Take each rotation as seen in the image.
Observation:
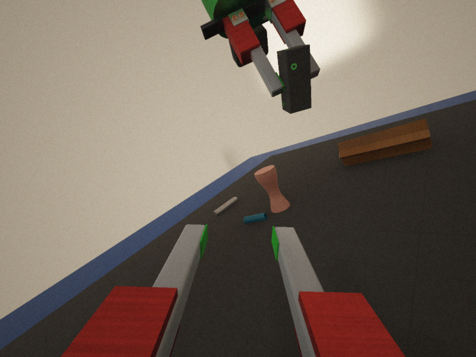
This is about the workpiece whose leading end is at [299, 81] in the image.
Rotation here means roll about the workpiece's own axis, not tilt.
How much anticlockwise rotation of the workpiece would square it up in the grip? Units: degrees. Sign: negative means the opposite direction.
9.7

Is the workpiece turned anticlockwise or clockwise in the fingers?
clockwise
